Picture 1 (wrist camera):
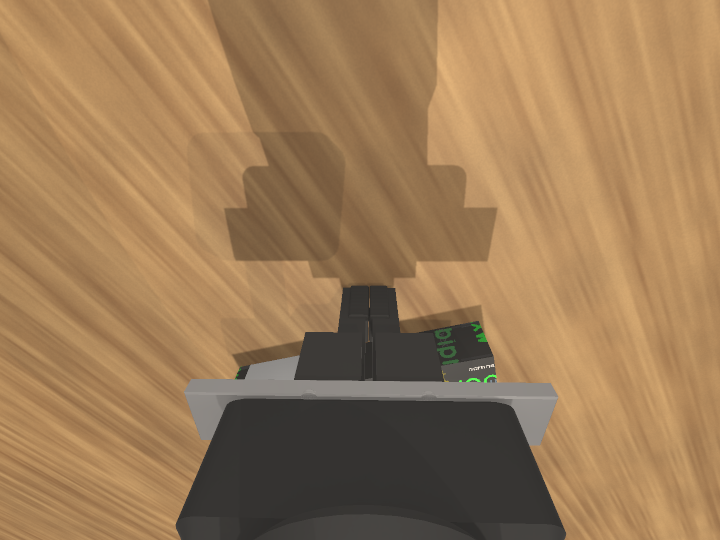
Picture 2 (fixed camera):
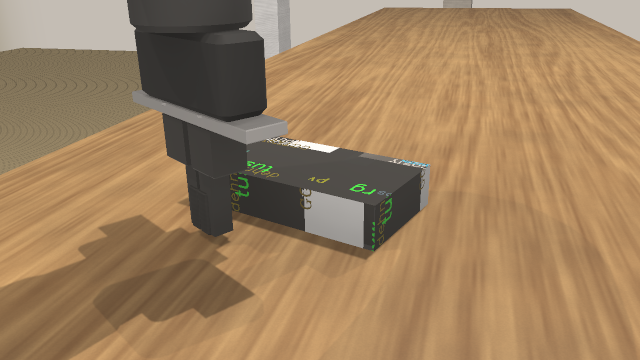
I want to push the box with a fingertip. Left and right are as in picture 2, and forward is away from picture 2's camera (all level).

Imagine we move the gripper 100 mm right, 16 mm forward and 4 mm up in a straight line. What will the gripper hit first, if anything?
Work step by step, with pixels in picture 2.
Path of the gripper's tip: [212, 226] to [398, 205]
Height above the table: 6 mm to 9 mm
After 33 mm, a finger hits the box at [275, 210].
Answer: The box
